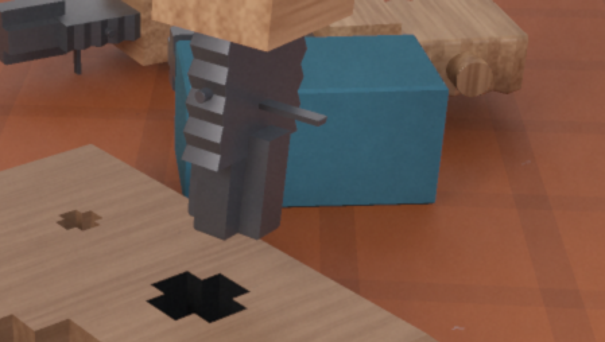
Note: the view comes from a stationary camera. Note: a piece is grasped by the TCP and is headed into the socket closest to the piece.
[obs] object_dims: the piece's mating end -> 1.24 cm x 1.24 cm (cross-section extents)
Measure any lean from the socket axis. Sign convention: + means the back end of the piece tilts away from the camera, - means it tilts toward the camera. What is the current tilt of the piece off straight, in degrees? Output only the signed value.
+2
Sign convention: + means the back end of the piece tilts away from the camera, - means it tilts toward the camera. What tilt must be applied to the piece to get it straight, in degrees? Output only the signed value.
-2
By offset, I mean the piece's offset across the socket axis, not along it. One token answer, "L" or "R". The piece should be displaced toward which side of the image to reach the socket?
L
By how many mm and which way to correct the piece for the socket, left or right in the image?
5 mm left
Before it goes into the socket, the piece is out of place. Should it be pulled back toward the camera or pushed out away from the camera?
Pulled back
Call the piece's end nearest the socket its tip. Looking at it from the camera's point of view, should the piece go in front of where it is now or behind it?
front
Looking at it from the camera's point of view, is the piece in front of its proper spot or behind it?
behind
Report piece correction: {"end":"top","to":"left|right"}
{"end":"top","to":"left"}
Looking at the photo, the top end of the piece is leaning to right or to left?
right
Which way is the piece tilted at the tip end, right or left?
Left
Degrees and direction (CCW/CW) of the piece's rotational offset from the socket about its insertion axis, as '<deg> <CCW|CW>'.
16 CCW
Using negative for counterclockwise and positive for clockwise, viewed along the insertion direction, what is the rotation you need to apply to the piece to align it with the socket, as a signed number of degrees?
+16°
